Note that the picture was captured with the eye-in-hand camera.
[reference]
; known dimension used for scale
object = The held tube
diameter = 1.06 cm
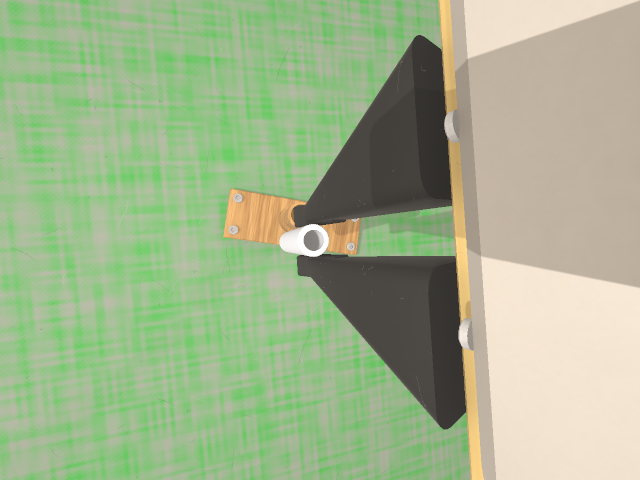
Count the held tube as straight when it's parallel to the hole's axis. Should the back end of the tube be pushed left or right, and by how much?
Left, 2°
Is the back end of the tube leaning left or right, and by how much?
Right, 2°
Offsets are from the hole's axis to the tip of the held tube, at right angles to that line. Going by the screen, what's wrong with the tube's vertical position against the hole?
It's low
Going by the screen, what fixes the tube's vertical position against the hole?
Bring it higher
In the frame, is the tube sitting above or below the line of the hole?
Below
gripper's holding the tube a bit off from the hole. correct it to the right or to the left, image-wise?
to the right
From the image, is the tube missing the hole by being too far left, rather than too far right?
Yes
